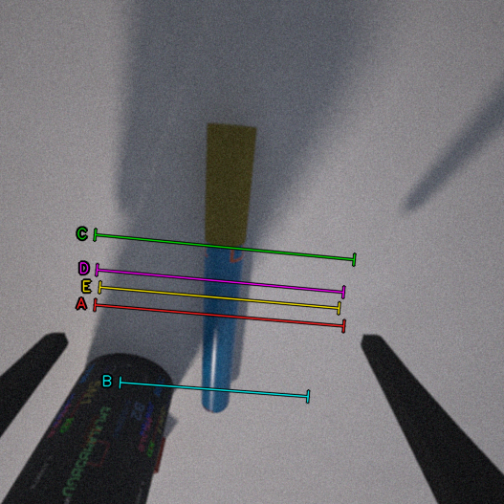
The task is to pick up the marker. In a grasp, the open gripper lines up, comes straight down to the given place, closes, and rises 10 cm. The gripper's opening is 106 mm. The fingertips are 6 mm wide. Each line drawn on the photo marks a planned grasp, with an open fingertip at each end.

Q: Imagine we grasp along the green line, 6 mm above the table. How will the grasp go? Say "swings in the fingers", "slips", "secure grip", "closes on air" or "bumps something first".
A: secure grip
